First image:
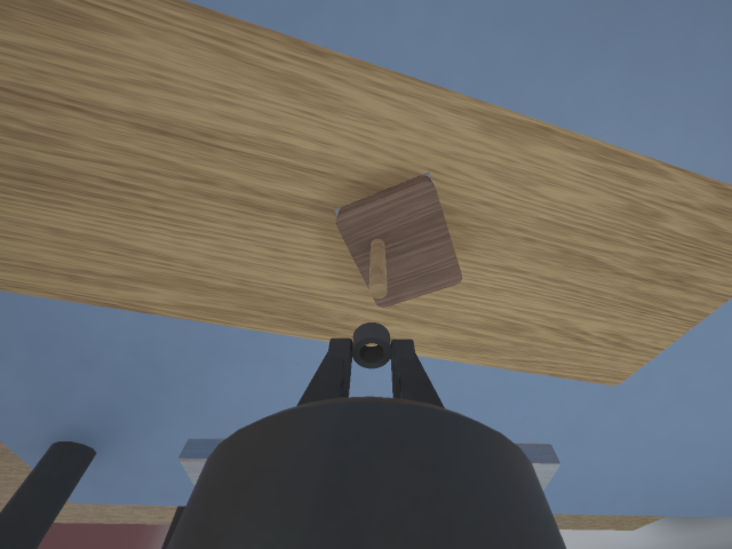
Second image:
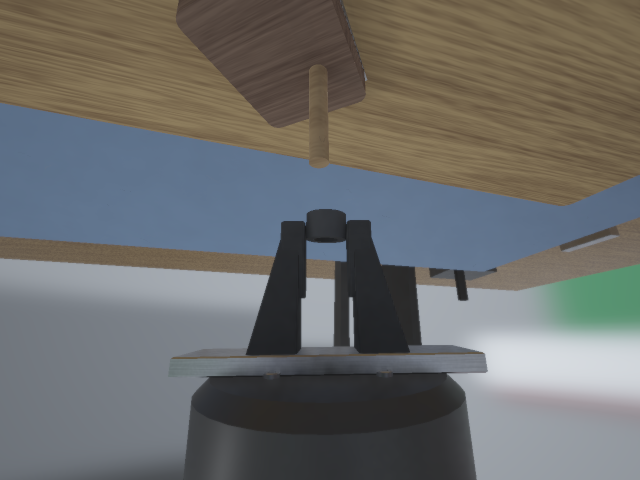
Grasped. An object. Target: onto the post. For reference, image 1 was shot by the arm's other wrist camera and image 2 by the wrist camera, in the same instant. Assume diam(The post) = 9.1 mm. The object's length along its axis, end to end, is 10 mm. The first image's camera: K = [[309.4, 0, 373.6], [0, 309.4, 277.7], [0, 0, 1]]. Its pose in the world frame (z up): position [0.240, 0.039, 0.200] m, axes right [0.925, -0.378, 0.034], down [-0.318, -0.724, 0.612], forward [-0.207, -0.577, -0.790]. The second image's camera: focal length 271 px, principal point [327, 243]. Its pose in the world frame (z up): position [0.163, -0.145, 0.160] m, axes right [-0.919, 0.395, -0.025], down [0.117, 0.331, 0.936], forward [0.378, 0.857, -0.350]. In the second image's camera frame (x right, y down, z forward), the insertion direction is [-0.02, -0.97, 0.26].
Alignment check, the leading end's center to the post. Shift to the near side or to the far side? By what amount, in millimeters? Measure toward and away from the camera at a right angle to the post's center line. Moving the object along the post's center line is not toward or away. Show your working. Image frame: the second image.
The second image: leading end at [326, 214], post at [318, 163]
The first image: leading end at [371, 337], post at [378, 291]
Let g be the gap along the axis, d the offset away from the second image's camera, and s the offset to the right in the second image
s ≈ 2.8 mm
In the second image it looks 19.9 mm out along the axis: 0.85 g + 0.52 d - 0.01 s = 19.9
In the first image it looks 19.7 mm out along the axis: 0.57 g - 0.82 d - 0.04 s = 19.7
Solving: g = 26.8 mm, d = -5.5 mm
=> Far side, 5.5 mm
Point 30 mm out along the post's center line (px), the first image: [378, 332]
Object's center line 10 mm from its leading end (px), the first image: [371, 352]
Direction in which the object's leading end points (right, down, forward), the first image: [-0.02, -0.45, 0.89]
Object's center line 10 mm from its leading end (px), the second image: [325, 238]
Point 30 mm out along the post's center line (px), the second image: [319, 226]
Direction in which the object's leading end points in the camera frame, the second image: [0.01, -0.99, 0.16]
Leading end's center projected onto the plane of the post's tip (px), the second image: [325, 155]
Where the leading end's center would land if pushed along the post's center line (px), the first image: [372, 300]
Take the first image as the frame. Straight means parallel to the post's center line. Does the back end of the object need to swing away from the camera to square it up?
Yes
